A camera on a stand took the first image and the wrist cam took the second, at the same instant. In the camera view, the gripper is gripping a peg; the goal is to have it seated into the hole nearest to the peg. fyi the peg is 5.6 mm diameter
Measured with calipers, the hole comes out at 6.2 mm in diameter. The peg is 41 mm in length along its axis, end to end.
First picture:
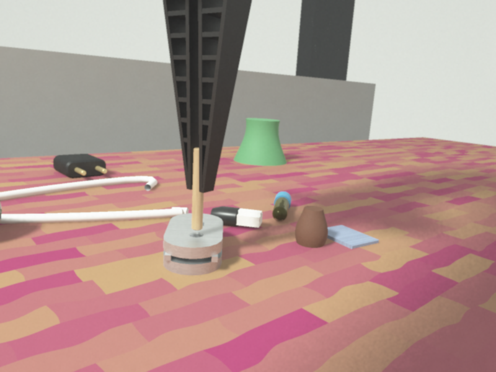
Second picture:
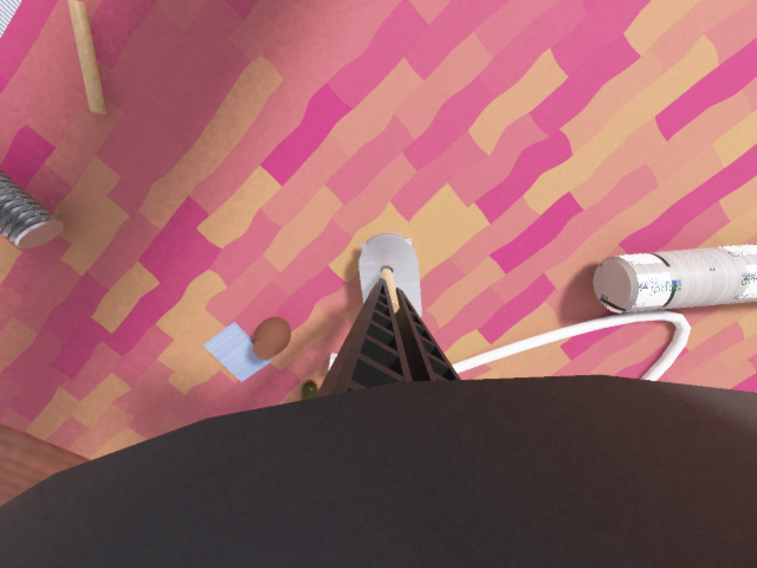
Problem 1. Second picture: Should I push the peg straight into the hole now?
Yes. It's lined up and straight, so guide it straight in.
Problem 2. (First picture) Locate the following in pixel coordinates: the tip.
(196, 228)
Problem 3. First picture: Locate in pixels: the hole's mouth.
(196, 234)
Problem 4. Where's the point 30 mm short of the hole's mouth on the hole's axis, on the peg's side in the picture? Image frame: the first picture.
(198, 177)
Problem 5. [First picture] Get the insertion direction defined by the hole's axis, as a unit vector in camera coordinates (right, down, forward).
[-0.06, 0.97, 0.23]
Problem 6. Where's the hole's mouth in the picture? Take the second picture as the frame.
(386, 272)
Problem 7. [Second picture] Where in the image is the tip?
(386, 273)
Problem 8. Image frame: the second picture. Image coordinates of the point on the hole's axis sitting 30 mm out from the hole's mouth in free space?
(389, 293)
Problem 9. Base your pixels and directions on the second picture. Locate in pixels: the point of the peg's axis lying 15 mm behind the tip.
(387, 284)
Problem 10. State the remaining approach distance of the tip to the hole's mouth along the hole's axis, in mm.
3 mm
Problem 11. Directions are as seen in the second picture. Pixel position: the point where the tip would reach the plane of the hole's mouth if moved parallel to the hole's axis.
(386, 272)
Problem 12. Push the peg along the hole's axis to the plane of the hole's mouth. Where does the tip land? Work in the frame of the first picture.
(196, 234)
